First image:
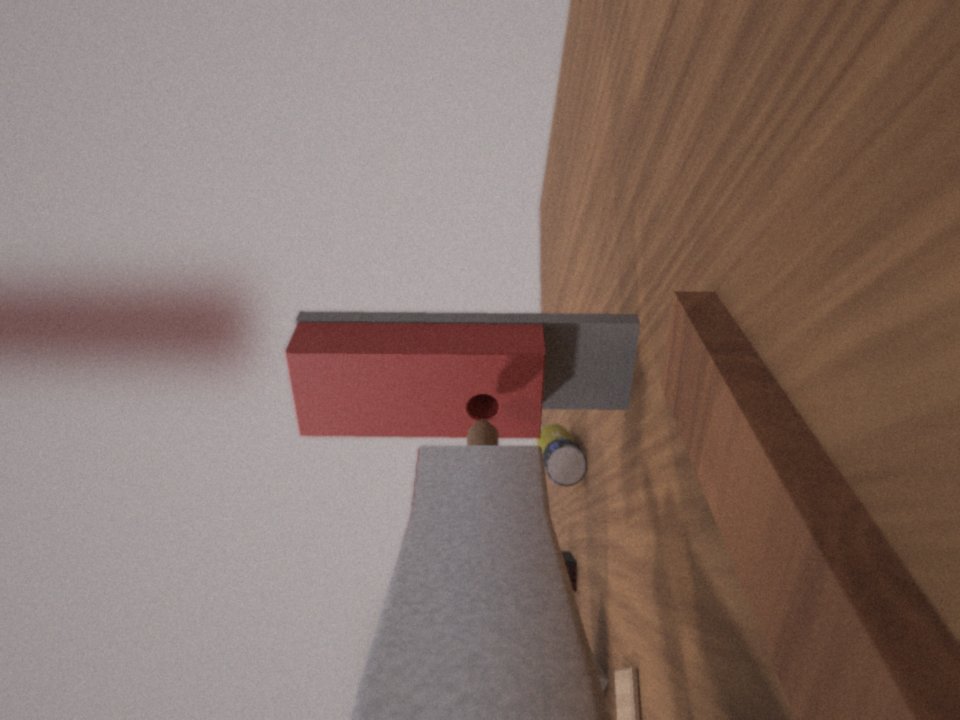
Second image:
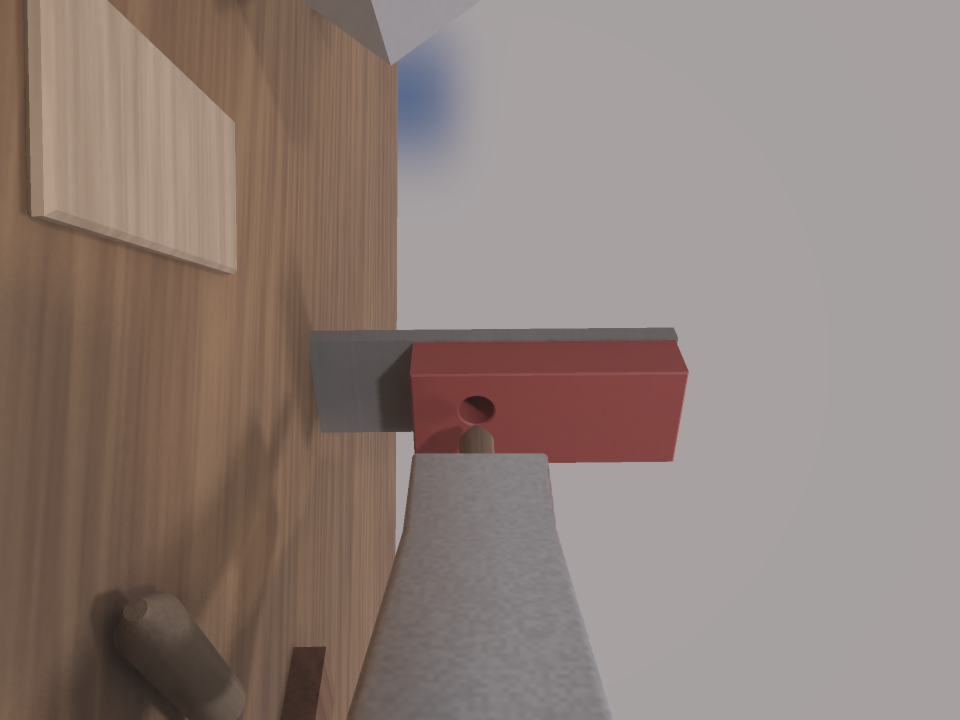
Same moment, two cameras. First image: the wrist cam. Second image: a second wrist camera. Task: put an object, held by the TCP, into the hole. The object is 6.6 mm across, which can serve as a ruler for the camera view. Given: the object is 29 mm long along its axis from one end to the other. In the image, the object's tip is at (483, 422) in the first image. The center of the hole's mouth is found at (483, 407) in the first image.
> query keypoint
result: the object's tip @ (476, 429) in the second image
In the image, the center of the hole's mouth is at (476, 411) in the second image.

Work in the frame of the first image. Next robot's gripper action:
It's lined up and straight, so push it straight in.
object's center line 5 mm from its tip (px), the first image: (482, 437)
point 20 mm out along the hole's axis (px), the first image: (481, 468)
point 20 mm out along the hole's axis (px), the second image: (477, 477)
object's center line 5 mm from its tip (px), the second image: (476, 445)
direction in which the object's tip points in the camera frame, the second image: [-0.02, -0.55, 0.84]
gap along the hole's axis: 5.6 mm
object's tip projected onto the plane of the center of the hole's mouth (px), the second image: (476, 411)
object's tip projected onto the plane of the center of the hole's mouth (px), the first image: (483, 407)
